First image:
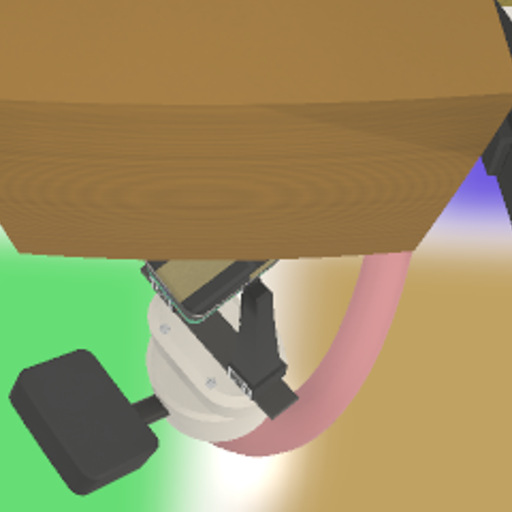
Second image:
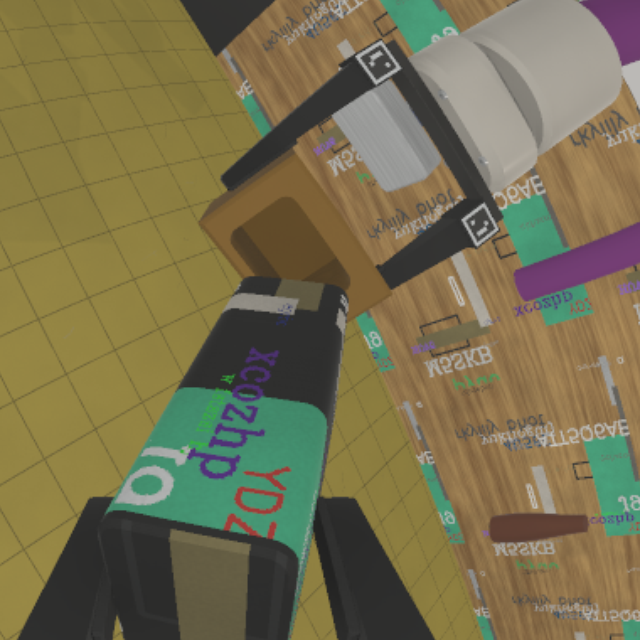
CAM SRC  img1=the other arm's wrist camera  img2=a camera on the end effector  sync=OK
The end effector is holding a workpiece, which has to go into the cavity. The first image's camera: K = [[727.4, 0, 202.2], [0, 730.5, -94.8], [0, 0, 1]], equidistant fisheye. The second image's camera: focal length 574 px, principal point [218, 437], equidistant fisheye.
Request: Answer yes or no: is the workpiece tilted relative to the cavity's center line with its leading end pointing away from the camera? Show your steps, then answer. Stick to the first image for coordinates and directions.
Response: Leading end at [226, 231]
50 mm back along its center line: [217, 254]
If it were straight, that would be at [222, 284]
The difference has a component of 28.8 px away from the camera
At about 2.81 px/mm, that's 28.8 / 2.81 = 10.2 mm
Its rear end leans asin(10.2 / 50) = 12° that way, so its leading end points towards the camera
=> no
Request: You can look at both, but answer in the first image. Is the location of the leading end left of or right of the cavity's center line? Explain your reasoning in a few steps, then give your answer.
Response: Leading end at [226, 231], cavity at [210, 134]
Gap along the axis ≈ 68.1 mm
Pushed straight in, it lands at [236, 102]
Its miss has a component of 24.6 px right
Scale that way ≈ 5.42 px/mm
Offset = 24.6 / 5.42 = 4.5 mm
=> right
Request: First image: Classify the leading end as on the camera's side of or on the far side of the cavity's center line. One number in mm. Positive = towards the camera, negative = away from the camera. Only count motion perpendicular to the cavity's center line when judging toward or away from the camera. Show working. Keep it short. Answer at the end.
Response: The first image: leading end at [226, 231], cavity at [210, 134]
The second image: leading end at [289, 351], cavity at [291, 260]
Let g be the gap along the axis, d the offset away from the first image's camera, and s the offset to the right in the first image
s ≈ 4.5 mm
In the first image it looks 26.3 mm out along the axis: 0.48 g - 0.88 d + 0.03 s = 26.3
In the second image it looks 24.3 mm out along the axis: 0.25 g + 0.49 d + 0.84 s = 24.3
Solving: g = 67.8 mm, d = 7.3 mm
=> -7.3
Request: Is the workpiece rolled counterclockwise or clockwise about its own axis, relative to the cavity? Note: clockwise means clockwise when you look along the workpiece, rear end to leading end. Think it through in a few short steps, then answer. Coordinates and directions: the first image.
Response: Across its leading end, its midline runs from [195, 194] to [257, 269]
Matched to the cavity, that would run from [225, 184] to [226, 279]
So it's rolled about 38° clockwise
=> clockwise
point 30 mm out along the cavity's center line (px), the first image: [208, 199]
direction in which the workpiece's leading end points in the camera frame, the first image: [0.03, -0.57, -0.82]
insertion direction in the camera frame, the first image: [0.00, -0.72, -0.69]
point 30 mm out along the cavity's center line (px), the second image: [294, 282]
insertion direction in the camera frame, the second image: [0.08, -0.53, 0.84]
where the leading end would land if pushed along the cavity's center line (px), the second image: [284, 280]
